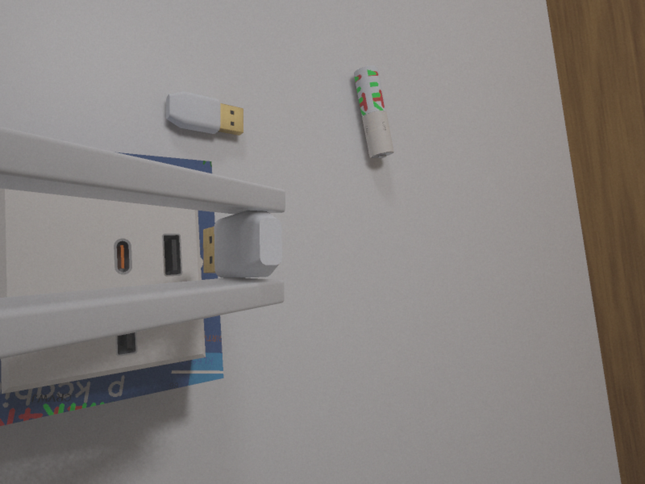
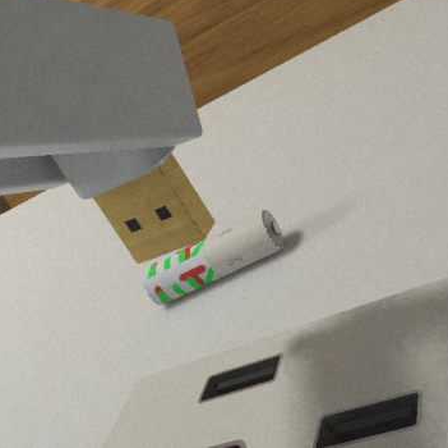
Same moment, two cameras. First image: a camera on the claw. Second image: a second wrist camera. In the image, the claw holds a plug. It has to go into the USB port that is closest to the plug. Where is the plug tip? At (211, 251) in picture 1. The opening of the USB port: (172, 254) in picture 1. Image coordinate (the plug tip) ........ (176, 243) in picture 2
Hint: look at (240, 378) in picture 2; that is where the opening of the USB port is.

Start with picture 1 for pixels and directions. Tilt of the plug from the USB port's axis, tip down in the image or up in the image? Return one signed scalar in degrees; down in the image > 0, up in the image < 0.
-1

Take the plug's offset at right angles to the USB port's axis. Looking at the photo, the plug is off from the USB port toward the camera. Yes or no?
No

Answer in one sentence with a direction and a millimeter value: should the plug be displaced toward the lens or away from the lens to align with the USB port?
It should be displaced 4.4 mm toward the lens.
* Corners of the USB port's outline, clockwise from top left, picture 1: (163, 235), (179, 234), (181, 274), (165, 275)
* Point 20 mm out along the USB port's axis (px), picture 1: (194, 249)
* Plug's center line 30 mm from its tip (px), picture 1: (262, 242)
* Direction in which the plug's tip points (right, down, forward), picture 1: [-0.58, 0.08, 0.81]
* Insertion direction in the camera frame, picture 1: [-0.58, 0.10, 0.81]
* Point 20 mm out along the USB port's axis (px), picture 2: (161, 265)
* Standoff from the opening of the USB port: 20.1 mm
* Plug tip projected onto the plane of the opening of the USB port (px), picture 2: (252, 354)
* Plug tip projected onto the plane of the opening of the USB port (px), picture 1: (187, 256)
